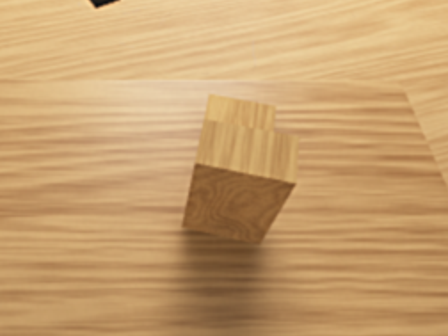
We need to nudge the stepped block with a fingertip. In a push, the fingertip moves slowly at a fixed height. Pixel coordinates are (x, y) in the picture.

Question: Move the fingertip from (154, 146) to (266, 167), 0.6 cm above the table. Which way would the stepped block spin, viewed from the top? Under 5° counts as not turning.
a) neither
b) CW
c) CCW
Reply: b
